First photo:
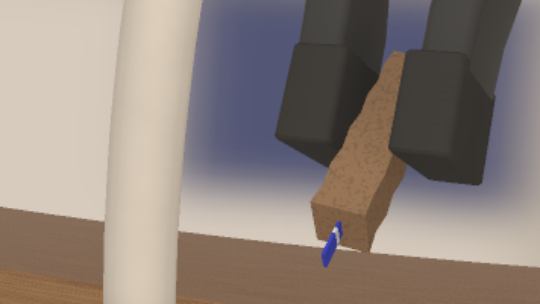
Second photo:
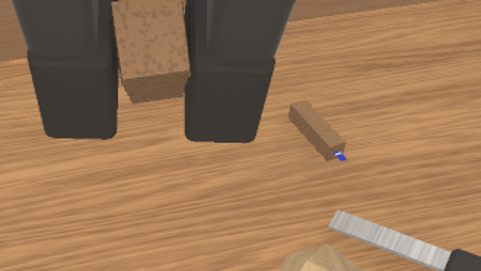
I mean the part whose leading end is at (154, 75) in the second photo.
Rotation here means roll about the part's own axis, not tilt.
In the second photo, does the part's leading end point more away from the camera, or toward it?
away
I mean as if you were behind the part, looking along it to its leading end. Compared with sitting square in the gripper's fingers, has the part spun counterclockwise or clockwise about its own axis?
counterclockwise
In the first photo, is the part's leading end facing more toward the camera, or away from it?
toward
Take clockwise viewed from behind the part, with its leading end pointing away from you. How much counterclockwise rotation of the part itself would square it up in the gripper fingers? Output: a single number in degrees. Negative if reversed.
-9.0
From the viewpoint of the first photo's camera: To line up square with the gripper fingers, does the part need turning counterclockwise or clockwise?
counterclockwise
